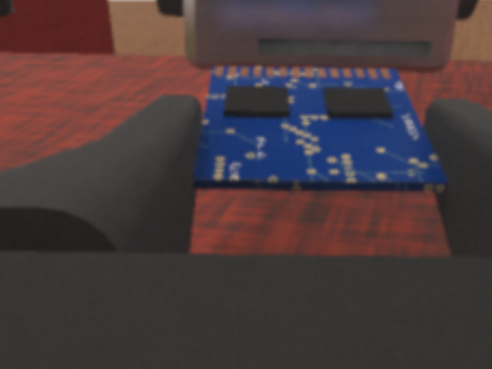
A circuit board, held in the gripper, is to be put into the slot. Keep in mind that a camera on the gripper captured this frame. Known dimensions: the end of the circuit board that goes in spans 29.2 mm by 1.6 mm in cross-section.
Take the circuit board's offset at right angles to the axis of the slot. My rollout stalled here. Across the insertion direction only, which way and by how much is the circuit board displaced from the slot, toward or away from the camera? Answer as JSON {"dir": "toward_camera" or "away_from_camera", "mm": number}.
{"dir": "toward_camera", "mm": 2.0}

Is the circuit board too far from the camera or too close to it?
Too close to the camera, by 2.0 mm.

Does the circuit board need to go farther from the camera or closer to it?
Farther from the camera, by 2.0 mm.

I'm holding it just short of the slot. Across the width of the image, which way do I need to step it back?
To the right.

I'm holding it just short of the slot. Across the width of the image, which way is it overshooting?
To the left.

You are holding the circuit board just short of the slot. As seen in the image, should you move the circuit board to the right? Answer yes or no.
Yes
